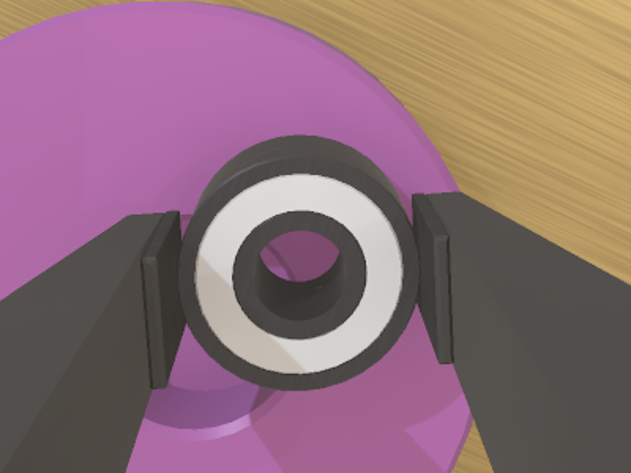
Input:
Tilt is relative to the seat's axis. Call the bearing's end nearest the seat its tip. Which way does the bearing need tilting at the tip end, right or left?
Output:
Right
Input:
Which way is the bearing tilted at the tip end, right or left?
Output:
Left
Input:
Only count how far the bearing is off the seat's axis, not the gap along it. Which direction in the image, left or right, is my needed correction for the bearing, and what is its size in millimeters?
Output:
Left, 12.2 mm
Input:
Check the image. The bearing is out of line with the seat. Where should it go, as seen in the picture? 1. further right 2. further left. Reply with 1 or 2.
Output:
2
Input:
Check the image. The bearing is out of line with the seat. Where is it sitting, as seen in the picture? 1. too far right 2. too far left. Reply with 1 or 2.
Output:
1
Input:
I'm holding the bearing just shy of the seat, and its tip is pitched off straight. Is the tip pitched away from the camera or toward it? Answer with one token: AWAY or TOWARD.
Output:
TOWARD
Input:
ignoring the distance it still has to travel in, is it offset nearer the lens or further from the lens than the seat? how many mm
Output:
nearer the lens, 17.6 mm
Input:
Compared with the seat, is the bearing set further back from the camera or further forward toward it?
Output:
Further forward
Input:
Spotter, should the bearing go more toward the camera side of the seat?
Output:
No
